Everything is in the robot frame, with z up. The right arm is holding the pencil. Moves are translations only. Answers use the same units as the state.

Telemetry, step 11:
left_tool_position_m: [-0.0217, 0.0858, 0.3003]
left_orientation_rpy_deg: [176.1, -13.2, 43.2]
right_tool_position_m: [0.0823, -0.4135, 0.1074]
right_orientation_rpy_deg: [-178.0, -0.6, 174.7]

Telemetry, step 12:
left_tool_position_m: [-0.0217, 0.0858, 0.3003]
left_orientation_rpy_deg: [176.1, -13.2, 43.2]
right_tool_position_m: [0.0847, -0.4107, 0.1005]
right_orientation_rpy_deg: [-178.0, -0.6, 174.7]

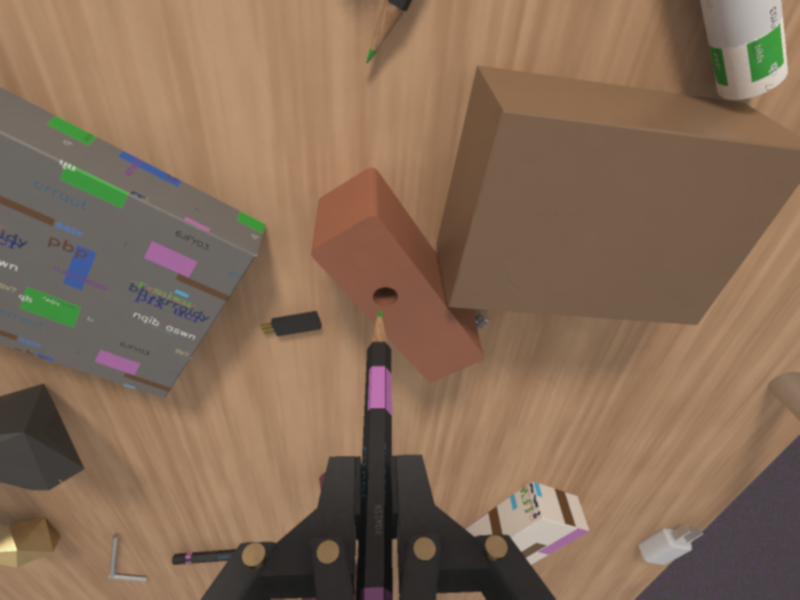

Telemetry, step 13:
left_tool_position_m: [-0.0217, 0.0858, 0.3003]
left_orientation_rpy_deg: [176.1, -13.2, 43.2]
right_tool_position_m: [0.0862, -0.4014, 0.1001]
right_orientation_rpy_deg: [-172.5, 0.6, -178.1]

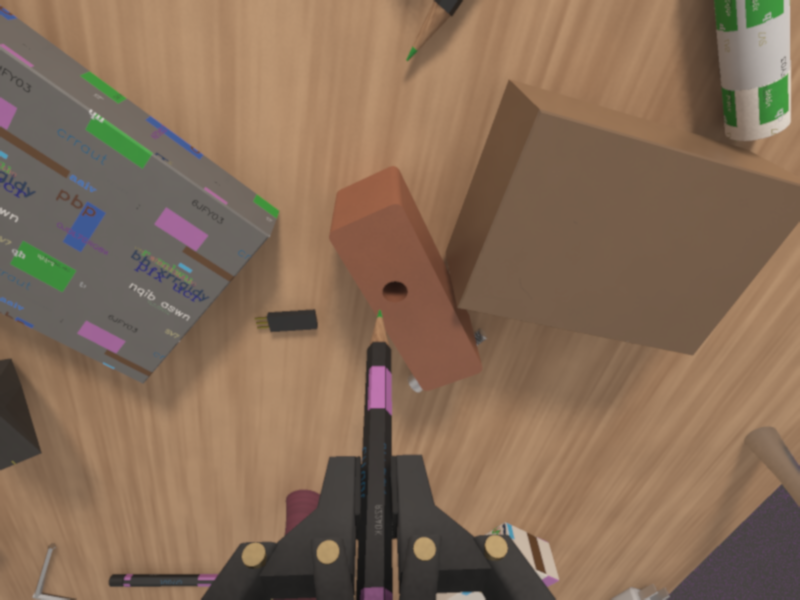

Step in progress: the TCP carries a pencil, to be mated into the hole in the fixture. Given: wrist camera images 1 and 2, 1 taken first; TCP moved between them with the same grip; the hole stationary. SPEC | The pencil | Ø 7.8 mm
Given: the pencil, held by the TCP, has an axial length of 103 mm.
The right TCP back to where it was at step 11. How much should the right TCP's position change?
[-0.0039, -0.0121, 0.0073]
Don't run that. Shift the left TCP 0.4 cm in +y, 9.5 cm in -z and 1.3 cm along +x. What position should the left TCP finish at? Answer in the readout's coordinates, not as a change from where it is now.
[-0.0087, 0.0898, 0.2053]
